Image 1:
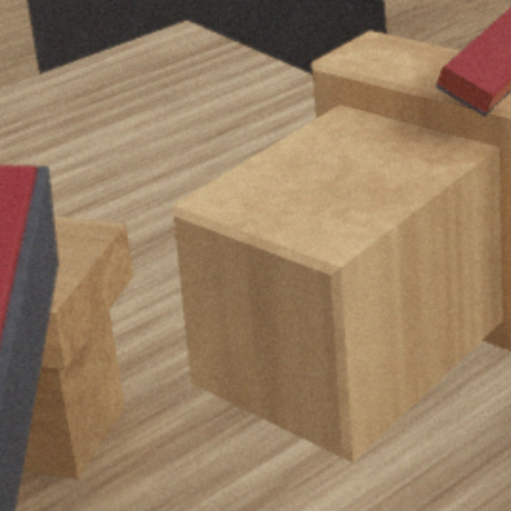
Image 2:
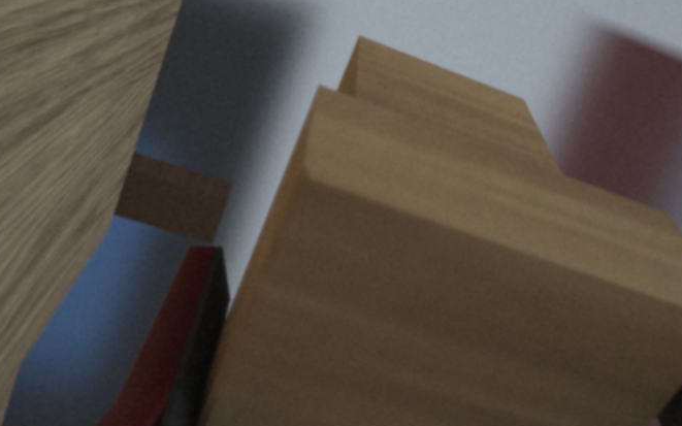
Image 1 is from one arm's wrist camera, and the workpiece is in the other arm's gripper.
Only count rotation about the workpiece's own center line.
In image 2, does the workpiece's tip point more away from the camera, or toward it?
away
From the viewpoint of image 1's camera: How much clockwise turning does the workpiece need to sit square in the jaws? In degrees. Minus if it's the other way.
+22.2
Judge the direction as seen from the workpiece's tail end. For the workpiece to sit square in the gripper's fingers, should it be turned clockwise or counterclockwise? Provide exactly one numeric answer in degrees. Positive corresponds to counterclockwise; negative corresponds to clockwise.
+22.2
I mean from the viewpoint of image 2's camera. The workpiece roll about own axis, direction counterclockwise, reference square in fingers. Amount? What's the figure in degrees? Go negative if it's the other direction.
-22.2
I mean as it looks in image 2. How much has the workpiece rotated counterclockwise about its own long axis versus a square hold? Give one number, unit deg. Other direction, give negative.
-22.2
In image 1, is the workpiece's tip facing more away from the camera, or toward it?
toward
